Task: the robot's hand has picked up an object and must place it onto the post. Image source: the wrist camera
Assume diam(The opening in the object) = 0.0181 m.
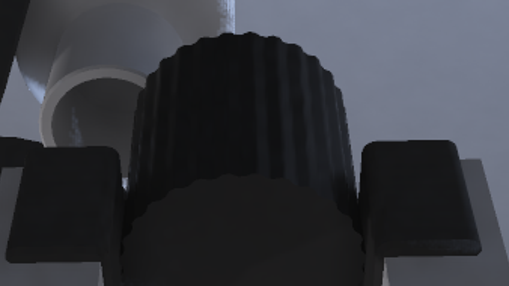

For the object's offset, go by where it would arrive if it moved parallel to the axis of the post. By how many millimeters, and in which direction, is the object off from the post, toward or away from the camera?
3 mm toward the camera
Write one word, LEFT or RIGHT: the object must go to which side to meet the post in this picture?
LEFT
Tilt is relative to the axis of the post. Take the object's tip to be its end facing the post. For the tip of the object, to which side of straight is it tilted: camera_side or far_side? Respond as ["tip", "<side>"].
["tip", "camera_side"]
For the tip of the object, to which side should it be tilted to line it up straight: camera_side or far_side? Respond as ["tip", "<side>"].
["tip", "far_side"]
